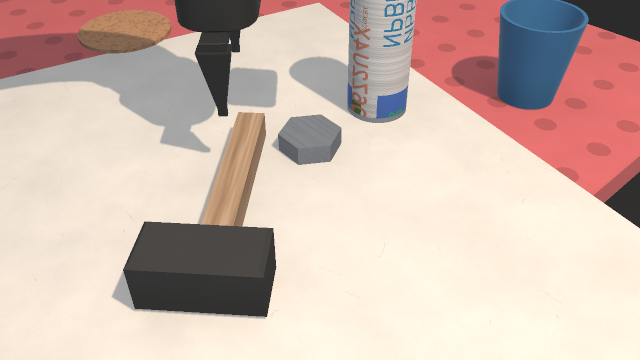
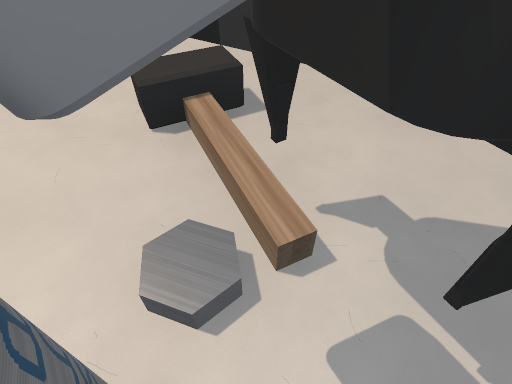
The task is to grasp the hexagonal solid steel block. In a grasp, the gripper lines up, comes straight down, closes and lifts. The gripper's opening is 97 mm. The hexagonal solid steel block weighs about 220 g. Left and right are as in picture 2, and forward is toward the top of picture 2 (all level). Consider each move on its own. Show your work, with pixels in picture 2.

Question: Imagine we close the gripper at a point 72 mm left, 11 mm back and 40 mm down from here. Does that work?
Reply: Open fingertips: (155, 209) and (236, 366)
Their height above the table: 7 mm
Way in: clear.
The fingers overlap it by 9 mm from their tips.
Width at the pads: 46 mm
Once gripped, the pads press on it about 10° from head-on.
Weight: about 220 g
Center of mass: (192, 270), 3 mm horizontally from the middle of where it's gripped
The pads can hold that.
Answer: Yes

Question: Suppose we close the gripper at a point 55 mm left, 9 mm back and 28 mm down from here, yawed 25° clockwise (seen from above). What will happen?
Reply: Open fingertips: (217, 185) and (224, 372)
Their height above the table: 19 mm
Way in: clear.
Between the pads: nothing. They close 3 mm short of it.
Answer: The fingers miss it, and close on air.
